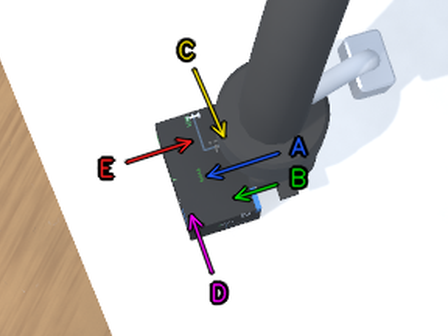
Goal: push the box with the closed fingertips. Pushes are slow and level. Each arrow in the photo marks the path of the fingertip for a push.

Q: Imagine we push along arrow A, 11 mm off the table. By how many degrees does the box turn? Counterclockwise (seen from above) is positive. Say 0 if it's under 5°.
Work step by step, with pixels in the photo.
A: The push goes from [278, 153] to [208, 175].
In the photo, it goes mostly left.
The center of mass is at [208, 172].
The push's line passes through the center of mass.
Pushing left, through the center of mass, slides it with almost no turn.
Answer: 0
